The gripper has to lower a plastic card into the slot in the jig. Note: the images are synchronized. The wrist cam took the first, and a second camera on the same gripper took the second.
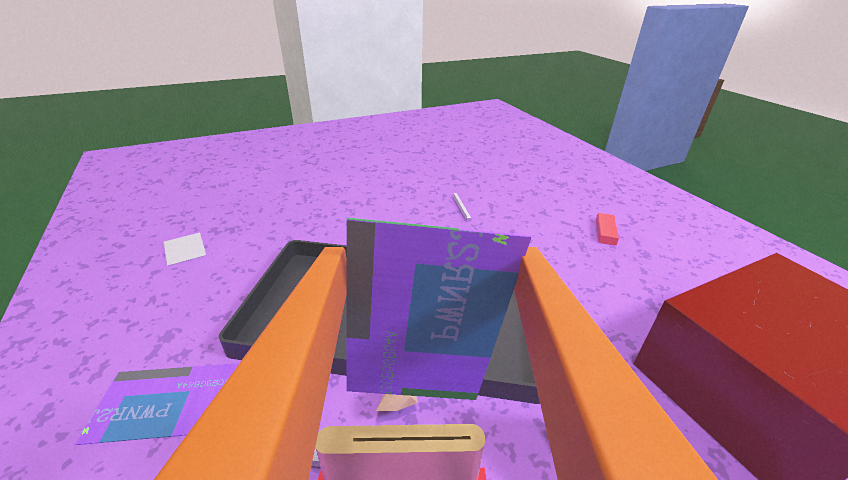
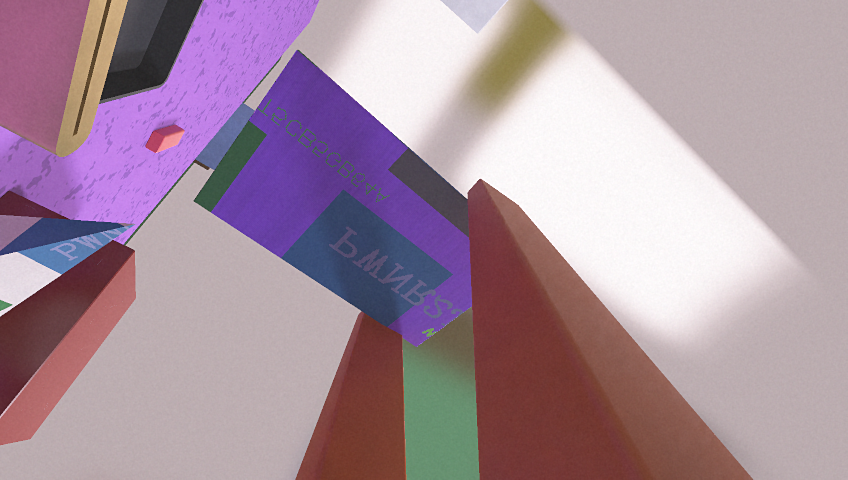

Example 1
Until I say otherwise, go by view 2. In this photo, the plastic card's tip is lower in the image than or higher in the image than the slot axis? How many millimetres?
Higher, 0.1 mm
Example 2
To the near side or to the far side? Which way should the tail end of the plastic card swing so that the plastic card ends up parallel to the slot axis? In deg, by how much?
Near side, 1.3°
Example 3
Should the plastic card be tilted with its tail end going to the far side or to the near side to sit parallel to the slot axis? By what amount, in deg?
Near side, 1.3°
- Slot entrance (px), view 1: (412, 438)
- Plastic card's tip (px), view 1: (412, 395)
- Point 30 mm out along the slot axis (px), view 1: (412, 400)
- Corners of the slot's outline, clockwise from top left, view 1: (354, 438), (468, 436), (469, 439), (354, 441)
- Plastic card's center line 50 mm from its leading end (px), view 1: (426, 312)
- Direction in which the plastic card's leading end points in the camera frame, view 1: [-0.12, 0.79, 0.60]
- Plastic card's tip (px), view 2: (239, 133)
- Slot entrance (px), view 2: (97, 44)
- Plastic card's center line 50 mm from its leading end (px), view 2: (388, 244)
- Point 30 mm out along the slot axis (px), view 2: (224, 123)
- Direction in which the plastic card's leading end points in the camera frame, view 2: [-0.73, -0.58, -0.36]
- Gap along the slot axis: 34.2 mm
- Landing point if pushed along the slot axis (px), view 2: (97, 44)
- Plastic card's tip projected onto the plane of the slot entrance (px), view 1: (411, 438)
